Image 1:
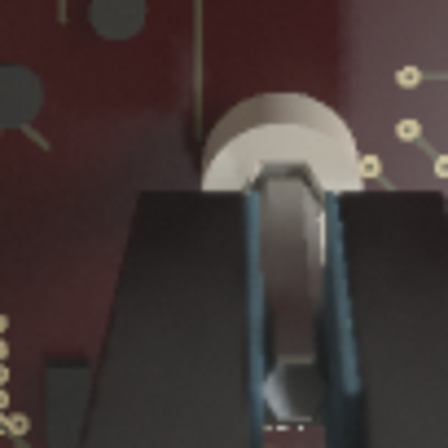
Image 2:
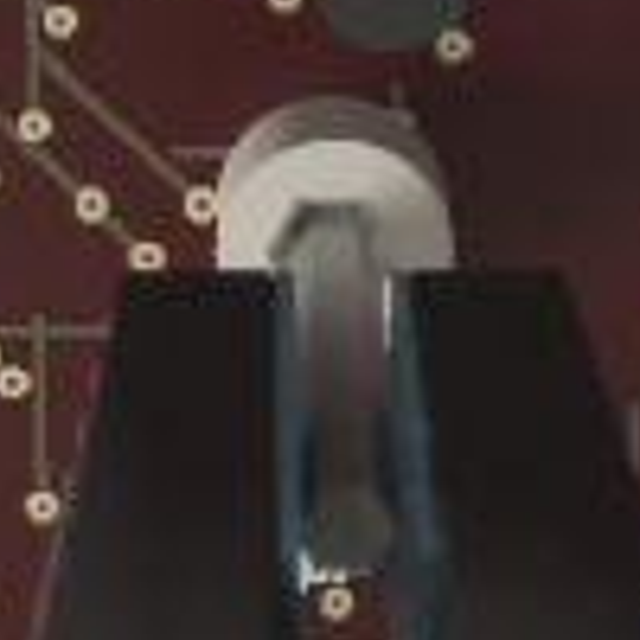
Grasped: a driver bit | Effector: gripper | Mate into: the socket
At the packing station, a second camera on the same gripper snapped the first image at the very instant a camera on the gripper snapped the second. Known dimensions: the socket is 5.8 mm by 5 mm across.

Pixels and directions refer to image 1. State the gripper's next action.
It's lined up and straight, so push it straight in.
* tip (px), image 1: (284, 204)
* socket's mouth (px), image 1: (282, 200)
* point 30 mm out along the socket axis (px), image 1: (291, 382)
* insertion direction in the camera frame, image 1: [0.00, -0.30, 0.95]
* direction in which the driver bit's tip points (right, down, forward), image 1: [0.00, -0.30, 0.96]
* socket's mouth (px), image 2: (334, 252)
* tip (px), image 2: (331, 264)
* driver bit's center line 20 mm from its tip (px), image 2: (341, 429)
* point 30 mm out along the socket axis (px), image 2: (350, 510)
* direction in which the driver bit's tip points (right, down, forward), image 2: [0.00, -0.30, 0.95]
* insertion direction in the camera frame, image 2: [0.00, -0.30, 0.95]
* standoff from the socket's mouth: 1.3 mm
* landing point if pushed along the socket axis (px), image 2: (331, 255)
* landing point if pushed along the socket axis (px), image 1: (284, 198)
